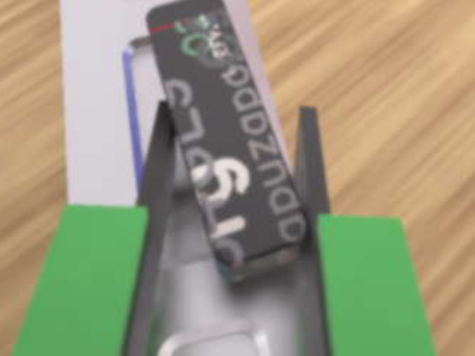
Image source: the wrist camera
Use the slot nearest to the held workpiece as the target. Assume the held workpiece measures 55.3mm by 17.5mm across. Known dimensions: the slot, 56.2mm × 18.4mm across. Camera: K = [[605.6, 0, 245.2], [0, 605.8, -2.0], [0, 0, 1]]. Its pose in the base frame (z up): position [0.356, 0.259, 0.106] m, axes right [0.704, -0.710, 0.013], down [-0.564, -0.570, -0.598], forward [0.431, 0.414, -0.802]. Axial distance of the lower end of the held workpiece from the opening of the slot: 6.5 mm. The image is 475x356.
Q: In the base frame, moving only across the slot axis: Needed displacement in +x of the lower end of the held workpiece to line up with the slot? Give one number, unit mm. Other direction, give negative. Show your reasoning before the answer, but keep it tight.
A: Move right ≈ -9.7 mm, along [0.81, -0.59, 0.00]
Move away from the camera ≈ 7.9 mm, along [0.59, 0.81, 0.00]
x: -9.7 × 0.81 + 7.9 × 0.59 = -3.2 mm
=> -3.2
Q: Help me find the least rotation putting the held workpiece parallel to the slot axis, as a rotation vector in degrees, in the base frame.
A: [-4, 3, 0]
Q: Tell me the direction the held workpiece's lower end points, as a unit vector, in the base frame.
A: [0.06, 0.08, -1.00]
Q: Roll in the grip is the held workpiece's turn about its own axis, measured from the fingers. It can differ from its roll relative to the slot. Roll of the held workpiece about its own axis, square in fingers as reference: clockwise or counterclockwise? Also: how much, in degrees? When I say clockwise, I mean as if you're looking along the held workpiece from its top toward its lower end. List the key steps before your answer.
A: Across its lower end, its midline runs from (187, 159) to (253, 137)
Square in the fingers, that would run from (185, 146) to (255, 149)
So it's rolled about 21° counterclockwise
=> Counterclockwise, 21°
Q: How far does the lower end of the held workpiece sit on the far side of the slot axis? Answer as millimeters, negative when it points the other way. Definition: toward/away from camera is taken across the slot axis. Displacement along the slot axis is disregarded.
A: -7.9
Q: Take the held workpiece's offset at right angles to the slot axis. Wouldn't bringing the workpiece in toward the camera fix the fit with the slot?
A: No
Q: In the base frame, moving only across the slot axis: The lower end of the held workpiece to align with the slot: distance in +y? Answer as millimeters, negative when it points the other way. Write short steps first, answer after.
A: Move right ≈ -9.7 mm, along [0.81, -0.59, 0.00]
Move away from the camera ≈ 7.9 mm, along [0.59, 0.81, 0.00]
y: -9.7 × -0.59 + 7.9 × 0.81 = 12.1 mm
=> 12.1
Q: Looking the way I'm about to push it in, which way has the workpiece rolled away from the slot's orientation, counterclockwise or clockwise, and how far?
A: Counterclockwise, 7°.
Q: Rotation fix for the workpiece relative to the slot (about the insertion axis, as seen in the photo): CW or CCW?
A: CW
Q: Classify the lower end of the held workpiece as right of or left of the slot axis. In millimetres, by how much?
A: Right, 9.7 mm
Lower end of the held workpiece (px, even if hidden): (220, 148)
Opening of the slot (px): (177, 134)
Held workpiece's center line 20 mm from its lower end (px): (219, 117)
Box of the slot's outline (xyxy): [128, 33, 237, 262]
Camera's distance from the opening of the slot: 15.2 cm
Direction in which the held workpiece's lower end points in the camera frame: [-0.03, 0.52, 0.85]
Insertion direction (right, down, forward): [-0.01, 0.60, 0.80]
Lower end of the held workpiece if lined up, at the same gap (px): (175, 122)
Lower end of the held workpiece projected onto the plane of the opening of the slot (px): (221, 158)
